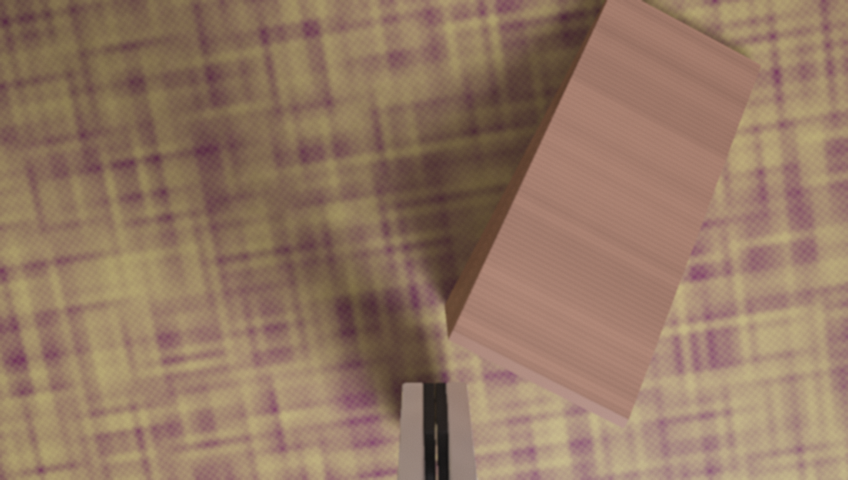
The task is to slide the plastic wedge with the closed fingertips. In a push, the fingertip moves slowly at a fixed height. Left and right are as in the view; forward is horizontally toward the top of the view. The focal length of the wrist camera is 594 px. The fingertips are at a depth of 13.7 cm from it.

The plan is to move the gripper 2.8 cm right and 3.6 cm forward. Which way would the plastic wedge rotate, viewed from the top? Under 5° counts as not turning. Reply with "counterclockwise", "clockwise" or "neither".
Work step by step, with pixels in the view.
The push goes from (435, 416) to (560, 260).
In the view, it goes mostly up.
The center of mass is at (584, 235). Projected to the push's height, it's at (580, 234).
The push's line passes through the center of mass.
Pushing up, through the center of mass, slides it with almost no turn.
Answer: neither

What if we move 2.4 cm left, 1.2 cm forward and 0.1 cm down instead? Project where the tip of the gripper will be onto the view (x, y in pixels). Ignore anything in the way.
(330, 365)

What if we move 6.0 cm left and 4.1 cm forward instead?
(167, 240)
